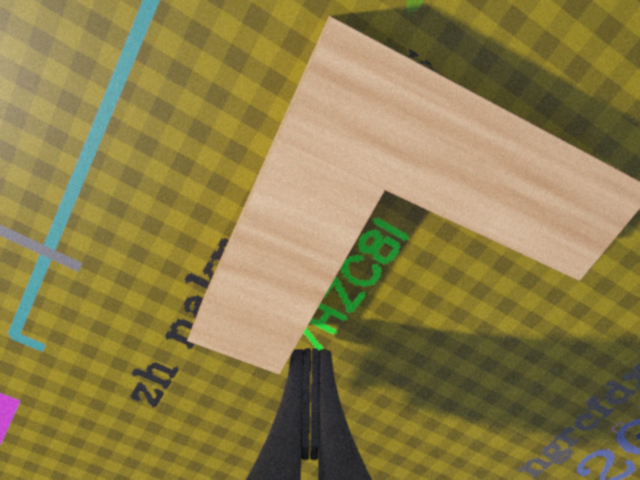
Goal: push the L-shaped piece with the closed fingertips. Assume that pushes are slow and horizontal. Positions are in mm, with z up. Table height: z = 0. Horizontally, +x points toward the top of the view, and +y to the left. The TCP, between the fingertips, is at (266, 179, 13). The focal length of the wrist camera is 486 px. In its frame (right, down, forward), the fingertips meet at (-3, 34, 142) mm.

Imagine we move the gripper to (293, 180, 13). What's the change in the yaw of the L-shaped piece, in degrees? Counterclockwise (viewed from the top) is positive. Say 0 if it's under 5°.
-12
